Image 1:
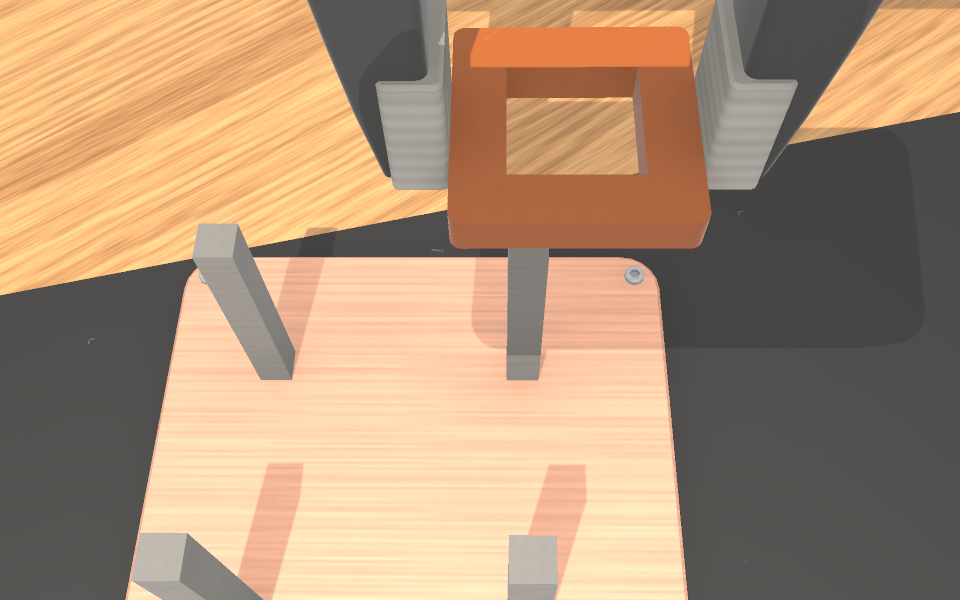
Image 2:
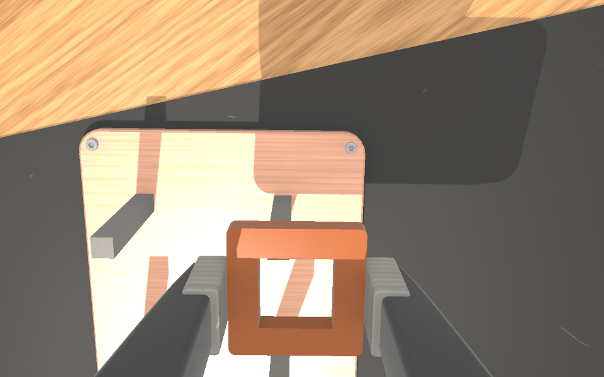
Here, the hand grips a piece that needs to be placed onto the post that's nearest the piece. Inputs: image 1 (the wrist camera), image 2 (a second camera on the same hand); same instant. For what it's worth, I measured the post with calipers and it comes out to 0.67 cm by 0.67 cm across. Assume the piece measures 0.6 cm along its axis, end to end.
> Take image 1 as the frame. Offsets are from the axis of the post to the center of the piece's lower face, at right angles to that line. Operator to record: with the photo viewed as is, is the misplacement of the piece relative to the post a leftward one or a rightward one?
Rightward
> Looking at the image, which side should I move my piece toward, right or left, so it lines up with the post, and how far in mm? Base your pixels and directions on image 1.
Left, 5.5 mm
